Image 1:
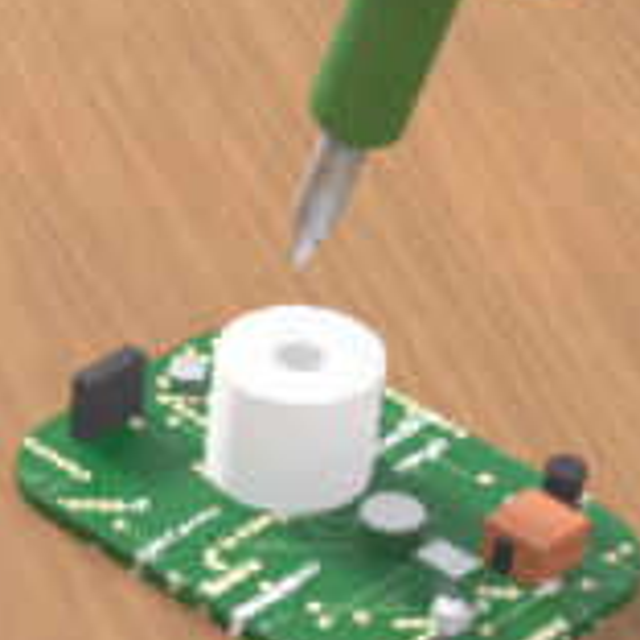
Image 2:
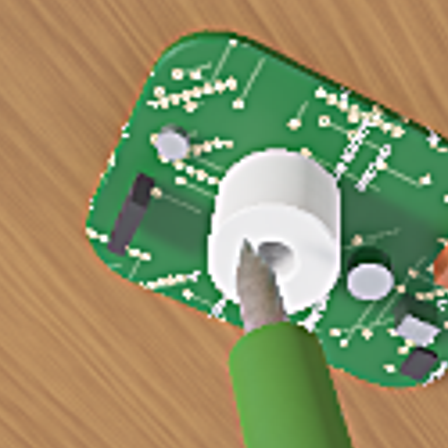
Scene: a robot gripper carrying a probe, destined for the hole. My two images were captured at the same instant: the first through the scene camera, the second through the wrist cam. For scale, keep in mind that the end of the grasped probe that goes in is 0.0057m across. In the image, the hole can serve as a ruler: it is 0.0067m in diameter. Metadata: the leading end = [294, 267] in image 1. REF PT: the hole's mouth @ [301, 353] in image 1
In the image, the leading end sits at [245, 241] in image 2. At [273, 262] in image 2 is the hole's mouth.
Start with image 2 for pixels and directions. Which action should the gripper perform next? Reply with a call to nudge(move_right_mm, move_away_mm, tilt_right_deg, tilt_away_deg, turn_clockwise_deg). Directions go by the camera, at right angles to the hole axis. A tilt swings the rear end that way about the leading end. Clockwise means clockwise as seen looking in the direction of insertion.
nudge(4.5, 7.6, -14, -3, 0)
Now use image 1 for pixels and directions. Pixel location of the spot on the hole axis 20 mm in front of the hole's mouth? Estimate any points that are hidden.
[318, 205]
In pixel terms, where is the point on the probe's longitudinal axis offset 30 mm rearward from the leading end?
[375, 66]
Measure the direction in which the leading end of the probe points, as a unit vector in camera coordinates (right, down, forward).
[-0.19, 0.57, 0.80]
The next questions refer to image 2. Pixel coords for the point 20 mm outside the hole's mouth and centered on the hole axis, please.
[265, 349]
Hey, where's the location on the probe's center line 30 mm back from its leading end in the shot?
[285, 396]
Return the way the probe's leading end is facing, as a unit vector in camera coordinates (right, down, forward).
[-0.20, -0.68, 0.71]
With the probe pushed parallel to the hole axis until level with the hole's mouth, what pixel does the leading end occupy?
[248, 216]
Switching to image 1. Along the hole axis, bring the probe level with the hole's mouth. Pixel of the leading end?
[289, 311]
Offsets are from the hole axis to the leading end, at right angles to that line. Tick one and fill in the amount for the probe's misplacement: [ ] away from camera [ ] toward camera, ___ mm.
Away from camera, 8.6 mm
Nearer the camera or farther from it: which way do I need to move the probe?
Nearer the camera.
